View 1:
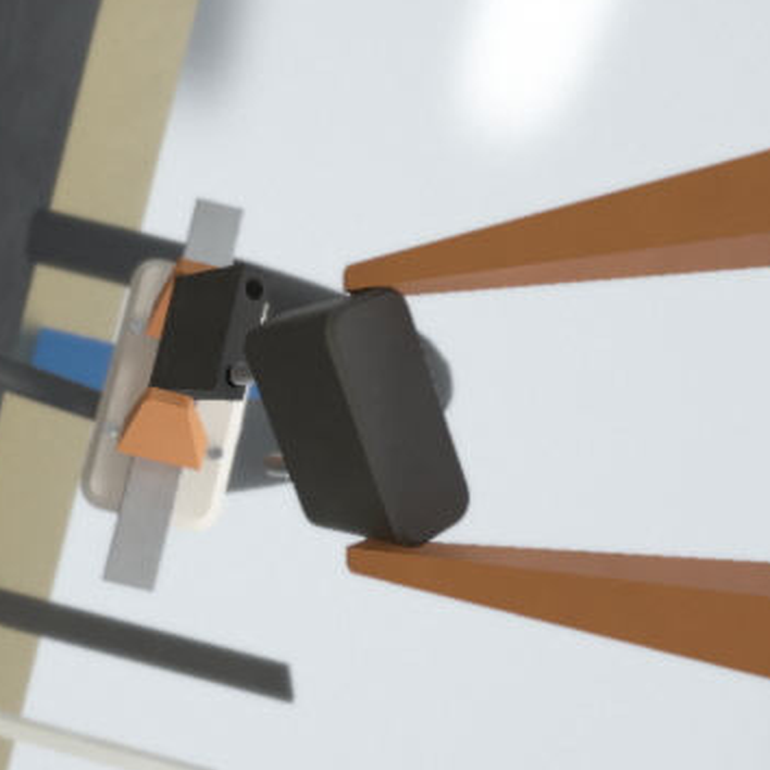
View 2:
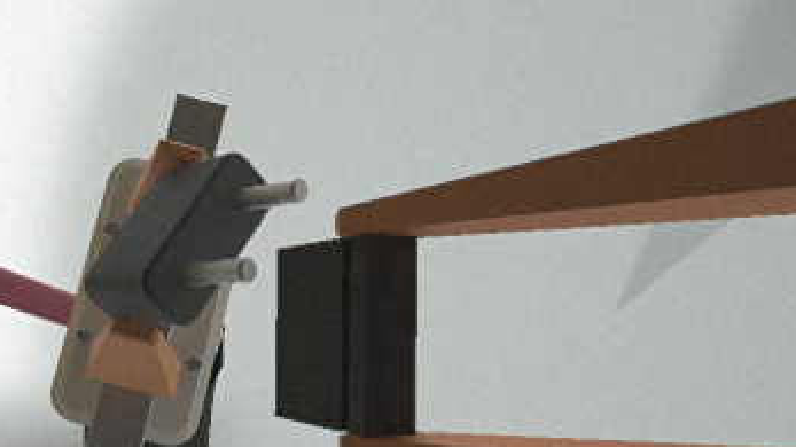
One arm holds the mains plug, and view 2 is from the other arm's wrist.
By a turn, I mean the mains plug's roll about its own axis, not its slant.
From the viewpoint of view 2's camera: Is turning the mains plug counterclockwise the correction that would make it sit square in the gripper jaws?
Yes
